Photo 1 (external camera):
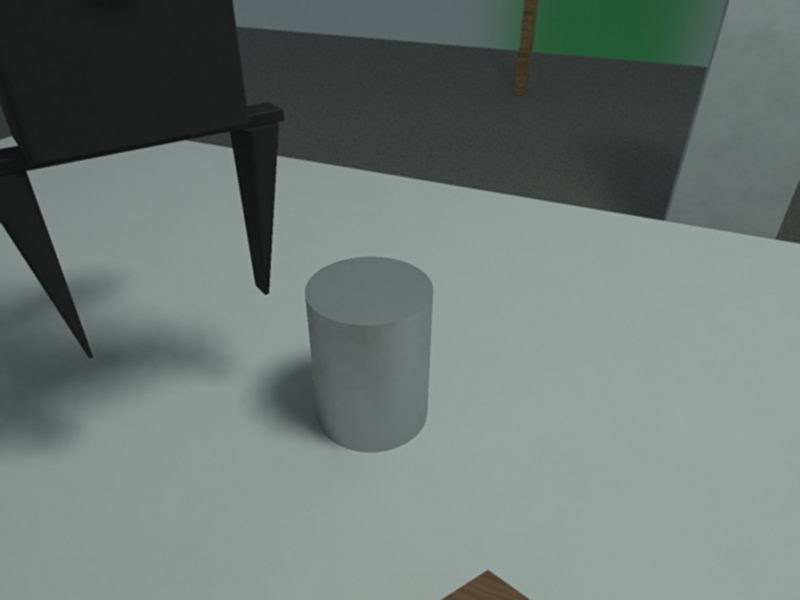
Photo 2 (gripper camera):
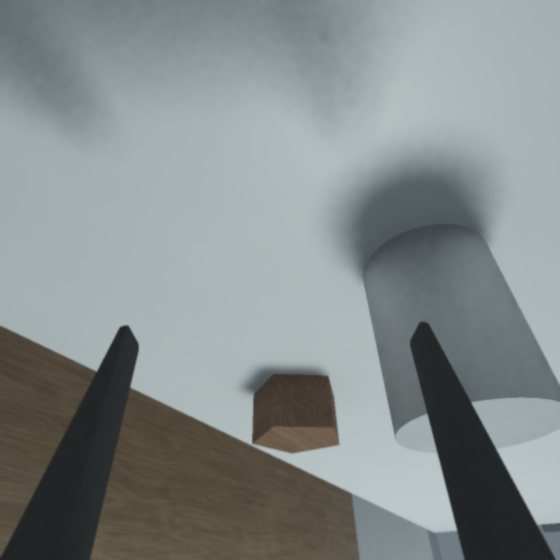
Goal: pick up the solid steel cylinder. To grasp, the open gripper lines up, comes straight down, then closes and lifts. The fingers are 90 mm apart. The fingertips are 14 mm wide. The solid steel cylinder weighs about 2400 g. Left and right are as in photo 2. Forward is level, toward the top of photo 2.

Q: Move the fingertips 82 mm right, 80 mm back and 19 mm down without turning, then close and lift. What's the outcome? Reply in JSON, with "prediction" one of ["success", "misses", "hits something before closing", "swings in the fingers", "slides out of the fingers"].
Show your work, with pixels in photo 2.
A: Open fingertips: (347, 383) and (520, 380)
Their height above the table: 54 mm
Way in: clear.
The fingers overlap it by 33 mm from their tips.
They meet a corner or a slope.
That's too steep for friction to hold.
Answer: {"prediction": "slides out of the fingers"}
